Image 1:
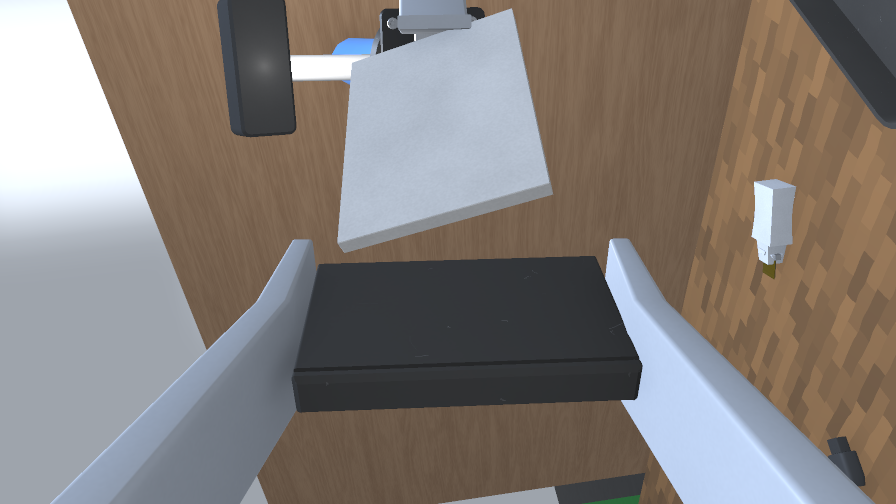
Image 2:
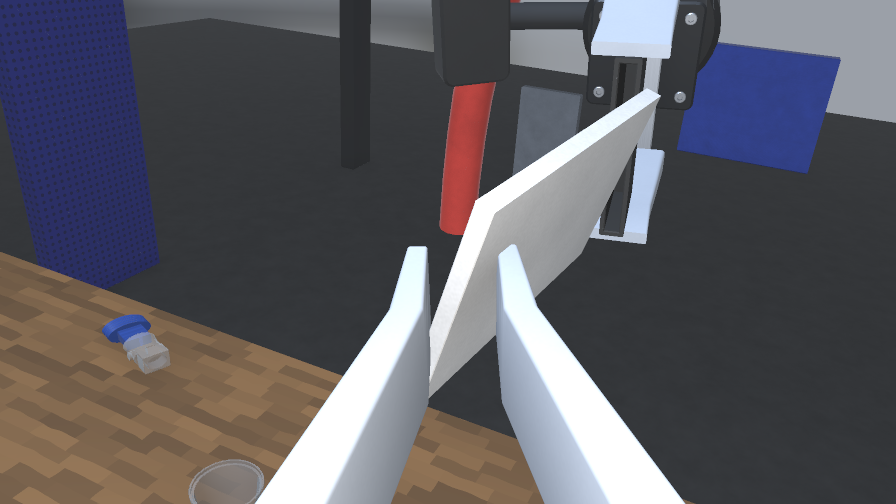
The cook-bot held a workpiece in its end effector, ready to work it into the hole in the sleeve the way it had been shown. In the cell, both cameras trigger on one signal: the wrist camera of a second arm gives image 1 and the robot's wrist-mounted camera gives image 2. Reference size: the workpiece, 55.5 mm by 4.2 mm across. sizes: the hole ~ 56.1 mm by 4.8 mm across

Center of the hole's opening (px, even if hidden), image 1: x=458, y=275
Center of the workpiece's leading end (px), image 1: x=442, y=219
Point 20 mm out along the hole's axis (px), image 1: x=454, y=231
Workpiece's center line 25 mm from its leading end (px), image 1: x=438, y=154
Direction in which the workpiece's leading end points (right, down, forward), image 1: [0.06, 0.74, -0.67]
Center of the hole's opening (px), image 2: x=619, y=153
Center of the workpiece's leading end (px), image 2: x=611, y=177
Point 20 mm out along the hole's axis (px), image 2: x=612, y=177
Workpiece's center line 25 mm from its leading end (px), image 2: x=572, y=210
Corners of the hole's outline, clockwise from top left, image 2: x=619, y=63, x=636, y=64, x=618, y=232, x=604, y=230
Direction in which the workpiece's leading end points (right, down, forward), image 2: [0.56, -0.41, 0.72]
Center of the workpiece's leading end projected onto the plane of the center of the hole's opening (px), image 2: x=620, y=145
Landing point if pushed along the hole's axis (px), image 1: x=446, y=276

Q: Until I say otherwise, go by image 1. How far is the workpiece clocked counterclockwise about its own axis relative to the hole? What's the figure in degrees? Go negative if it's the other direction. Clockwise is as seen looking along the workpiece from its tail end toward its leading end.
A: -20

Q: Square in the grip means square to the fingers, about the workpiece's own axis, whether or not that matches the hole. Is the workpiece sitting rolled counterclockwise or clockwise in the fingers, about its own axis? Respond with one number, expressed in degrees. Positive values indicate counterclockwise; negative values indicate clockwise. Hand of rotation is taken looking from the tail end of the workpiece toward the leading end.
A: -20

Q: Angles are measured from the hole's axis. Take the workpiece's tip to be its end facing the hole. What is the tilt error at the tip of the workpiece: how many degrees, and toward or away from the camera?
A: 17° away from the camera

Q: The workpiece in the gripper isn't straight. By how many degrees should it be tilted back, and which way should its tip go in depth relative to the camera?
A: 17°, tip toward the camera

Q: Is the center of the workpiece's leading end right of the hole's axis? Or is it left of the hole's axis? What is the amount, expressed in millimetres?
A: Left, 2.5 mm

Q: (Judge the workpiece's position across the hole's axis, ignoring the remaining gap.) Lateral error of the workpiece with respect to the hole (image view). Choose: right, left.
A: Left
